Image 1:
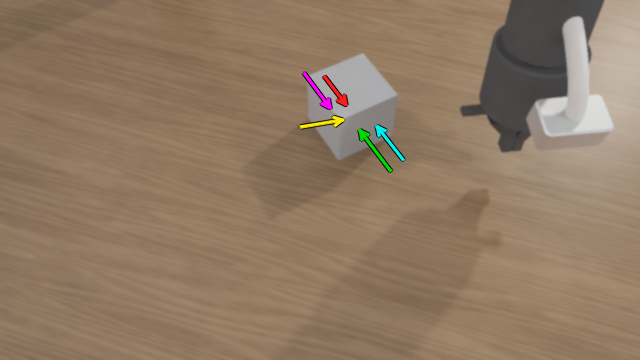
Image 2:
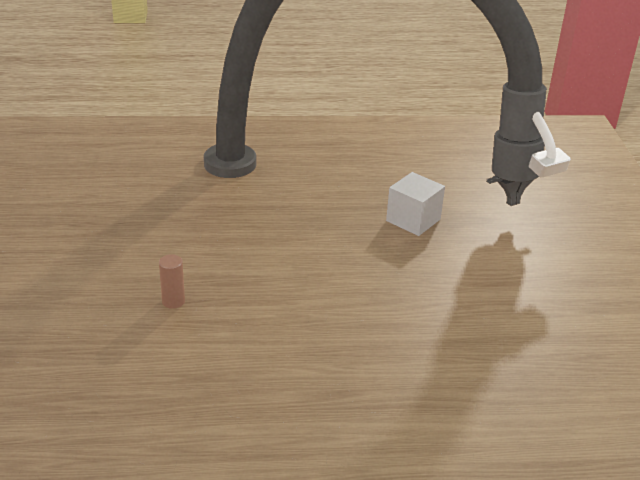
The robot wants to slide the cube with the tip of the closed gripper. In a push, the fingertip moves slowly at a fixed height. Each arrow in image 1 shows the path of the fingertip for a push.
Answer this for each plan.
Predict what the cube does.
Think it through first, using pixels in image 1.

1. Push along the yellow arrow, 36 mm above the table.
Center of mass: [350, 107]
Path: [301, 126] to [342, 119]
Looking along the push, its line passes 18 mm right of the center of mass.
Pushing on the right turns it counterclockwise.
Answer: It slides, and turns counterclockwise by about 20° (seen from above).
